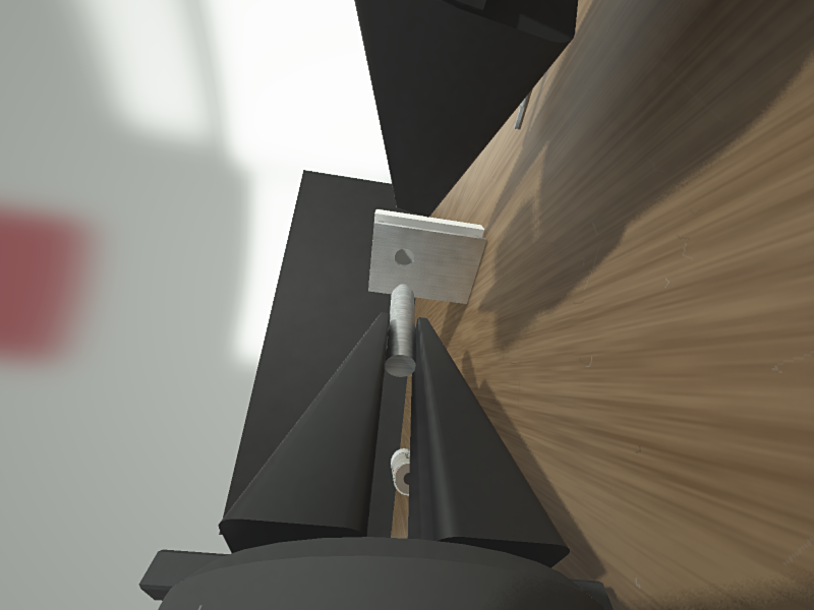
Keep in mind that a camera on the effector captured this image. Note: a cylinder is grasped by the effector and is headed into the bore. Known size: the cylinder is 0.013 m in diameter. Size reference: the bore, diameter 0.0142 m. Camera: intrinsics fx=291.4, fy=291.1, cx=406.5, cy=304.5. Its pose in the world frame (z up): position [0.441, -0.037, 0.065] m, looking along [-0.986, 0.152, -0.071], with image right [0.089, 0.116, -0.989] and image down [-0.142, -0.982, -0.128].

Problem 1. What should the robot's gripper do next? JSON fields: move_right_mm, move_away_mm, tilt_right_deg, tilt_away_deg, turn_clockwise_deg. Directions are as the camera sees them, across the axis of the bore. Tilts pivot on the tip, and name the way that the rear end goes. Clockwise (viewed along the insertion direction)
{"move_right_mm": 0.0, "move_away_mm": 0.1, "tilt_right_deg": 0, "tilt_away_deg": 0, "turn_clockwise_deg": 0}
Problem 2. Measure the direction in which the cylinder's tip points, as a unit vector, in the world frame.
[-0.74, 0.67, 0.01]
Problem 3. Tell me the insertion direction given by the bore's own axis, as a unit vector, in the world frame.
[-0.74, 0.67, 0.00]
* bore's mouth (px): [404, 258]
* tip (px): [403, 289]
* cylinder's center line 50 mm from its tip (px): [401, 345]
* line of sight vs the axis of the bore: 24 degrees
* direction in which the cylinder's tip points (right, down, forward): [0.01, -0.56, 0.83]
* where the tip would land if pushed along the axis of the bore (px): [404, 257]
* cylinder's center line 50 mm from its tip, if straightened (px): [400, 345]
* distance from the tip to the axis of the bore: 0.1 mm
